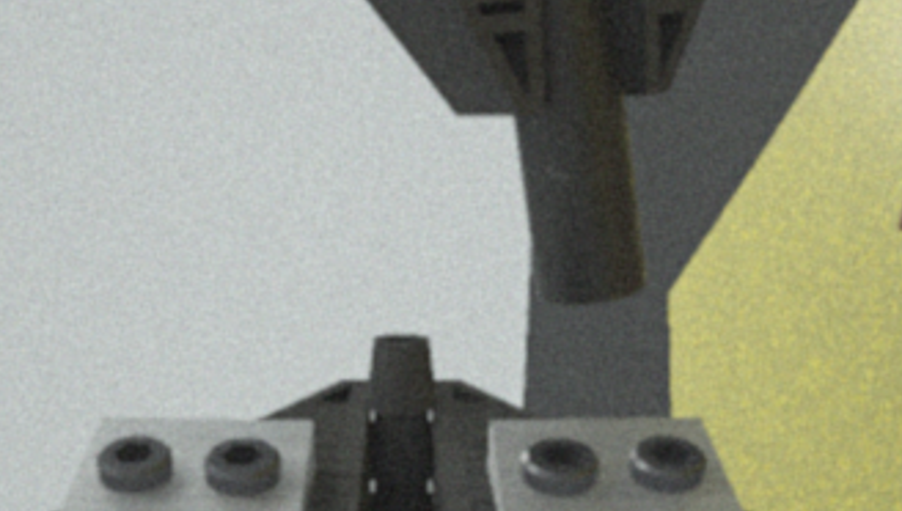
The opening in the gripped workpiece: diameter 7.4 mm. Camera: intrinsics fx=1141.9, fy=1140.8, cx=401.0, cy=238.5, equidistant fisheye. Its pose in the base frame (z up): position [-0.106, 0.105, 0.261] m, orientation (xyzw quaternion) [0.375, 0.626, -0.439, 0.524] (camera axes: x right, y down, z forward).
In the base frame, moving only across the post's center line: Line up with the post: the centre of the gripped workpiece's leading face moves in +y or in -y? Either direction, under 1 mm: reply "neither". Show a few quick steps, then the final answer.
Move right ≈ -19.9 mm, along [-0.19, 0.10, -0.98]
Move away from the camera ≈ -22.9 mm, along [0.20, -0.97, -0.14]
y: -19.9 × 0.1 + -22.9 × -0.97 = 20.2 mm
Final answer: +y

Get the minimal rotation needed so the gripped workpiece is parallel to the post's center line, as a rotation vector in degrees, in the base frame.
[2, -8, 2]

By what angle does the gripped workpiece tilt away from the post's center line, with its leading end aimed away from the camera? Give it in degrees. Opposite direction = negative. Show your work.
If it were straight, the gripped workpiece would be seen about 81° from end-on
It's seen about 77° from end-on
Its back end leans 81 - 77 = 4° towards the camera, so its leading end points away from the camera
Final answer: 4

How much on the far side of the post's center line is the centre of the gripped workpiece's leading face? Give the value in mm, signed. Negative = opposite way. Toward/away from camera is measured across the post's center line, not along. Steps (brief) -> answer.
Leading end at (592, 292), post at (401, 338)
Gap along the axis ≈ 1.1 mm
Pushed straight on, it lands at (592, 301)
Its miss has a component of 39.3 px away from the camera
Scale that way ≈ 1.72 px/mm
Offset = 39.3 / 1.72 = 22.8 mm
Final answer: 22.8

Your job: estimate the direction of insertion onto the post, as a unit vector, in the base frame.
[0.96, 0.22, -0.16]

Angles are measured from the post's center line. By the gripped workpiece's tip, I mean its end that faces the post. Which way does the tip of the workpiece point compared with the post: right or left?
Right

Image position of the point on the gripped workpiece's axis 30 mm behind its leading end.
(557, 31)

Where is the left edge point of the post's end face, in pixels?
(373, 338)

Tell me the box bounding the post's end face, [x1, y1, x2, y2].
[373, 333, 429, 344]

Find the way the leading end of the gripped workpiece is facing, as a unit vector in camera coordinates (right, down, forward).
[0.15, 0.98, 0.15]

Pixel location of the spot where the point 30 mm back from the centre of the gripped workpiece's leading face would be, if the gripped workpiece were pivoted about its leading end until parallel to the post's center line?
(595, 29)
